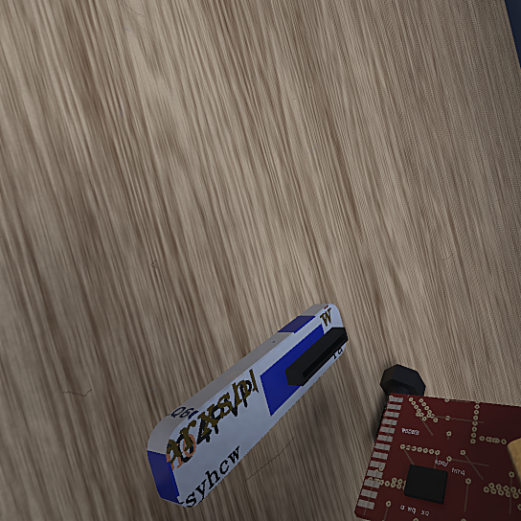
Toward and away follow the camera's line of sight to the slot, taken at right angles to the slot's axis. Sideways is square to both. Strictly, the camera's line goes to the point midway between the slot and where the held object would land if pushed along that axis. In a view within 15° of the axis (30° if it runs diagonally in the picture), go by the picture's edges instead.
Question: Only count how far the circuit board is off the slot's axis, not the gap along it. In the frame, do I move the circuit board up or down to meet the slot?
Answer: up
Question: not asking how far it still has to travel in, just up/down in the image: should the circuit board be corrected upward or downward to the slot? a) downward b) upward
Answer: b
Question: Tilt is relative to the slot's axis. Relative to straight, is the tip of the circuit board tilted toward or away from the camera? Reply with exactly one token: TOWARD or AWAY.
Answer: TOWARD
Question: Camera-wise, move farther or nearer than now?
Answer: Farther
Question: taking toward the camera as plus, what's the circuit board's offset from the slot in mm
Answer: +33.8 mm
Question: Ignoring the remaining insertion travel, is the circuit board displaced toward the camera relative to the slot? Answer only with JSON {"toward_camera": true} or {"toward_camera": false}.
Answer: {"toward_camera": true}
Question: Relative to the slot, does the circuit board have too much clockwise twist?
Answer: No.
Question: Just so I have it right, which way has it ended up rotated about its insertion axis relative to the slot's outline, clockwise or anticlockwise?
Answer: Anticlockwise
